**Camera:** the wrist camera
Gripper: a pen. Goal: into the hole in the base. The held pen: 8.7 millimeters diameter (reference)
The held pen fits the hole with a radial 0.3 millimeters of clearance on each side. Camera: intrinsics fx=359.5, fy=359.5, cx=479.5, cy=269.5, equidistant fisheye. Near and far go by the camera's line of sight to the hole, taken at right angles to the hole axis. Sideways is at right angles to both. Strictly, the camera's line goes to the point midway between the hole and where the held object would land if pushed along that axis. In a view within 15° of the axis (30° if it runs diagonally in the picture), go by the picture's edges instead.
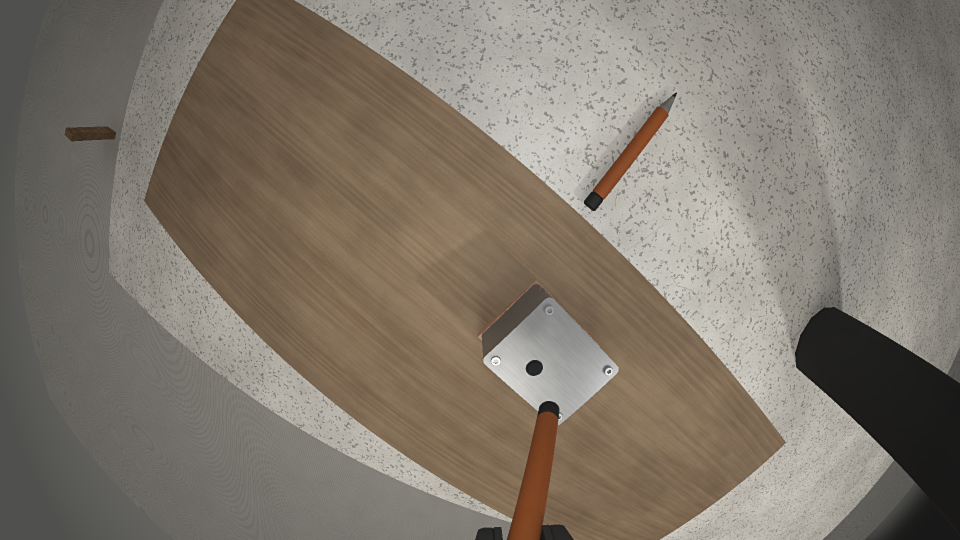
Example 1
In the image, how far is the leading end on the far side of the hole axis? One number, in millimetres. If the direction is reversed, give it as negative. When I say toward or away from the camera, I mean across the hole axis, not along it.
0
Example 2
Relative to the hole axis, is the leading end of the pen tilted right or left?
Right
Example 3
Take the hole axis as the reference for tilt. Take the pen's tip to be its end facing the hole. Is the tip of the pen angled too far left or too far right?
Too far right
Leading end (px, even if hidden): (549, 408)
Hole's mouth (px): (534, 368)
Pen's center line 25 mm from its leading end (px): (542, 445)
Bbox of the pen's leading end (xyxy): [541, 401, 557, 414]
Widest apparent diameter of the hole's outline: 18 px
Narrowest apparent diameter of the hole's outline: 16 px
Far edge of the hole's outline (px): (537, 375)
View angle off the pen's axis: 34°
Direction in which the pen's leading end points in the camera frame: [0.26, -0.21, 0.94]
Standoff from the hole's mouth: 44 mm
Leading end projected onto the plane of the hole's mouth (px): (533, 367)
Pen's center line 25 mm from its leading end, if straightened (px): (562, 441)
